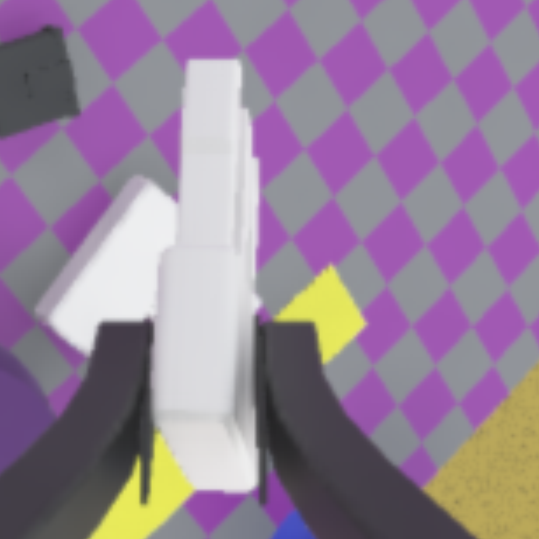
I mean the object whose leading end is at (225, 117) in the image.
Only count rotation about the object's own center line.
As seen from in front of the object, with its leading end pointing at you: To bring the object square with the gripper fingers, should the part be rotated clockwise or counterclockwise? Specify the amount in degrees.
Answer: Counterclockwise, 6°

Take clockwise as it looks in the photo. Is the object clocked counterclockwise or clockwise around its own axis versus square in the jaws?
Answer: Counterclockwise
